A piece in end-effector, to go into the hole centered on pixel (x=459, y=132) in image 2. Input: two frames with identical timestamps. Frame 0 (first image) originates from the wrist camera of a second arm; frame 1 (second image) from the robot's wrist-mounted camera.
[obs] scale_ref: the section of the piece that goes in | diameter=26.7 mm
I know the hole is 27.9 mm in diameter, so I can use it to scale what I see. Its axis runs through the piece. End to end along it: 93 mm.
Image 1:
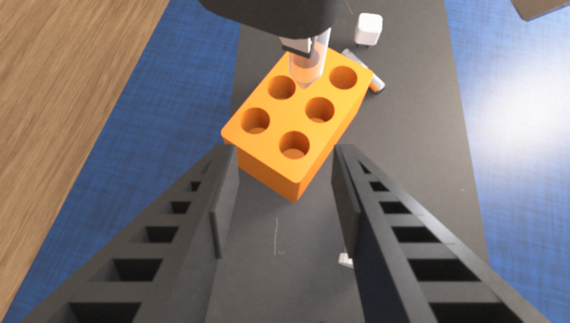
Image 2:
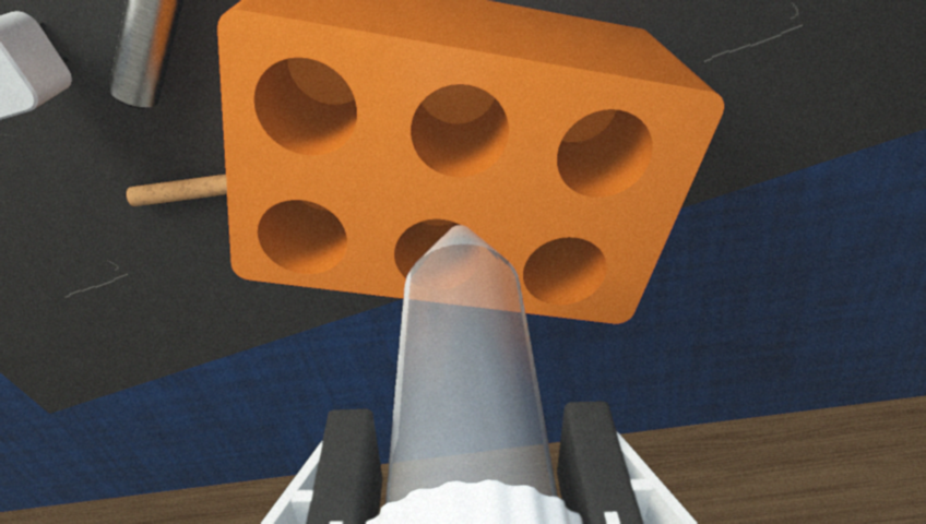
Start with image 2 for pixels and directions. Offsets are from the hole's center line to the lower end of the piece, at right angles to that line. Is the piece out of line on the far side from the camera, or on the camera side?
On the far side from the camera, 18 mm.
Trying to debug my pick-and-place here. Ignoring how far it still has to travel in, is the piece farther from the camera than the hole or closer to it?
Farther
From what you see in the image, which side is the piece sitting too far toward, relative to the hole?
The left
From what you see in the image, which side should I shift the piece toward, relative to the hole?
The right
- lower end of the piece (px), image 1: (303, 86)
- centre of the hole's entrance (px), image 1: (319, 109)
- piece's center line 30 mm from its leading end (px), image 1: (306, 63)
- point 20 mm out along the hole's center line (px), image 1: (322, 97)
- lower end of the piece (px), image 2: (460, 236)
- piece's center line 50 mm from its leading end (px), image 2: (466, 374)
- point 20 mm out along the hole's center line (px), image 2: (461, 163)
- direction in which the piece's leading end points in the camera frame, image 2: [-0.03, -0.57, 0.82]
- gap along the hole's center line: 26 mm
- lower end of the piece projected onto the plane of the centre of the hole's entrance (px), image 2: (458, 189)
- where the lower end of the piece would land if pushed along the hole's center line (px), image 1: (301, 102)
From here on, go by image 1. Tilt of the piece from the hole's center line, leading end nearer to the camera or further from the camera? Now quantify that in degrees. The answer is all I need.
0 degrees
